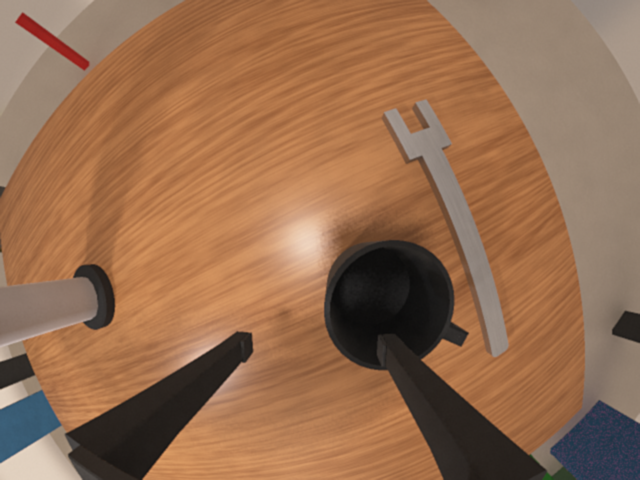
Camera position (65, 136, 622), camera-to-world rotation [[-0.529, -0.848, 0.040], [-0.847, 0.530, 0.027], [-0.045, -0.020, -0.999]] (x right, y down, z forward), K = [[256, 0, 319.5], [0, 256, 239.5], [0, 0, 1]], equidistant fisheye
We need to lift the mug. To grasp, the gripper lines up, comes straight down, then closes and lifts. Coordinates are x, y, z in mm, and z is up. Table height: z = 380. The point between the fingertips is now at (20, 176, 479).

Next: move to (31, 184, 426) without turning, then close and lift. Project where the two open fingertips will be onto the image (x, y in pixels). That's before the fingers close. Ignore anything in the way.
(256, 312) and (349, 314)

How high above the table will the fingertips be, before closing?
46 mm

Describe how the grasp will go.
It's held firmly, and lifts cleanly.
